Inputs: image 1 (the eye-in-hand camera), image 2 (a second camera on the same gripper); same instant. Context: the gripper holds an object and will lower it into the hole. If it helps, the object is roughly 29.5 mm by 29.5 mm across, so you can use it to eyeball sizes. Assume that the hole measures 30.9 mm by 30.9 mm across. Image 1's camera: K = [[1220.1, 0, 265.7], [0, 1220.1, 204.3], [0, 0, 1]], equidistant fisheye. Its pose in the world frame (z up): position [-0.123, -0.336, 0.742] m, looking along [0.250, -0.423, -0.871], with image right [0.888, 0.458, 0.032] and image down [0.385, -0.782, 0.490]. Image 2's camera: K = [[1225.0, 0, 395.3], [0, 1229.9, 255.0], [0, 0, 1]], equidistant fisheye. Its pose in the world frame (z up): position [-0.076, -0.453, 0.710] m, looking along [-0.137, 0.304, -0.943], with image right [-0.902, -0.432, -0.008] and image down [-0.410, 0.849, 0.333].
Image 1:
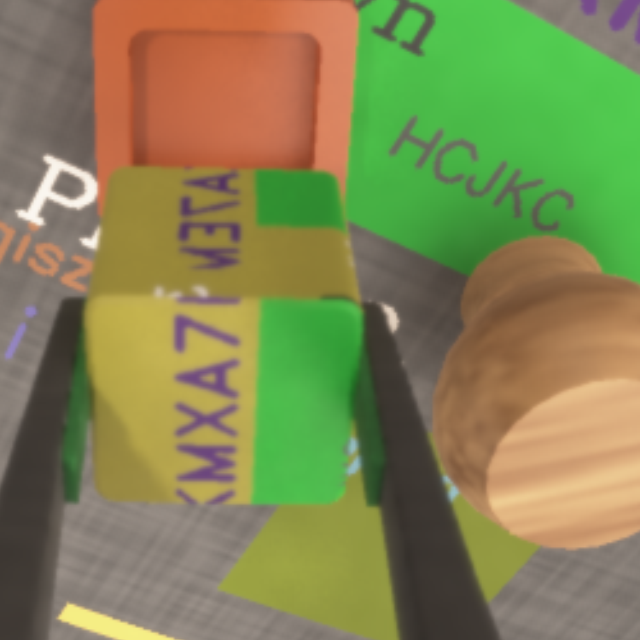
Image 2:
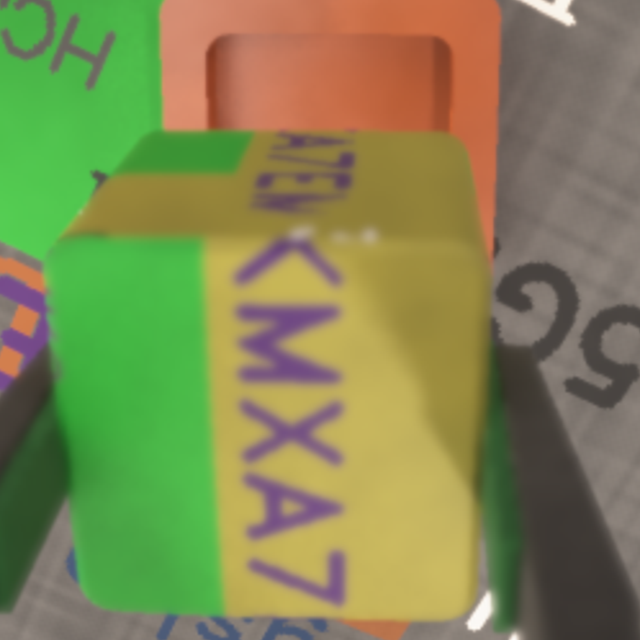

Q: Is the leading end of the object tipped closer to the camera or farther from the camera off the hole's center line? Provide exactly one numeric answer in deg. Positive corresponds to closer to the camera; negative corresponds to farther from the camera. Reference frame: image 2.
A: 0
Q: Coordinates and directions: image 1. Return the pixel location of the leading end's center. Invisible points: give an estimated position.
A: (222, 265)
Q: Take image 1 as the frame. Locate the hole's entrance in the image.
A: (223, 118)
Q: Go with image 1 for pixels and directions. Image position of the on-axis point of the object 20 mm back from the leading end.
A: (221, 355)
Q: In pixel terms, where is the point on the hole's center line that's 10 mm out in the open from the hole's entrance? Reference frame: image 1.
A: (223, 145)
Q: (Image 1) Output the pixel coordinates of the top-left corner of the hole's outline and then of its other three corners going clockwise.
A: (128, 28), (322, 32), (311, 202), (130, 198)
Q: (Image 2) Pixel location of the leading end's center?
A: (301, 287)
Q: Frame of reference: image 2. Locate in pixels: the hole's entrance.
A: (329, 155)
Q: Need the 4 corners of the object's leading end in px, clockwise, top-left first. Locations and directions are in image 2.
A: (141, 136), (460, 138), (451, 427), (159, 421)
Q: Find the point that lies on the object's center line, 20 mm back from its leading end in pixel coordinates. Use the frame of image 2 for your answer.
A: (281, 382)
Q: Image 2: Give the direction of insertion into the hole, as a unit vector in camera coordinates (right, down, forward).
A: [0.01, -0.33, 0.94]
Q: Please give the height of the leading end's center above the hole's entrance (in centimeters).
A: 4.57
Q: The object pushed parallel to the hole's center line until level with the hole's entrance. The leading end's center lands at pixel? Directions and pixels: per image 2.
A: (331, 157)
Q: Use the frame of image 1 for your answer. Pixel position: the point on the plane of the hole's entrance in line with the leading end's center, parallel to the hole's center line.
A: (221, 116)
